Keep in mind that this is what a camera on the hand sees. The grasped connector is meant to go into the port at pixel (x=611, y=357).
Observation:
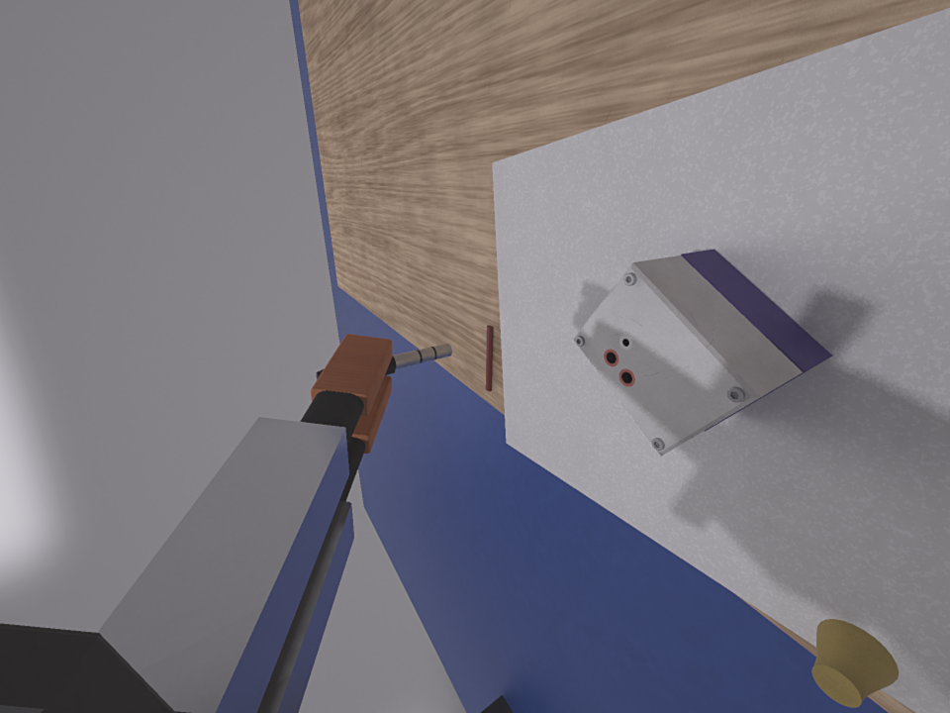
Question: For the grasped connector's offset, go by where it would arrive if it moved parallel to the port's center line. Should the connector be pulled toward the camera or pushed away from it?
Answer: pulled

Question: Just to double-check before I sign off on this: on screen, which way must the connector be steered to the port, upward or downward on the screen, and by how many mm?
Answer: Downward, 26.5 mm
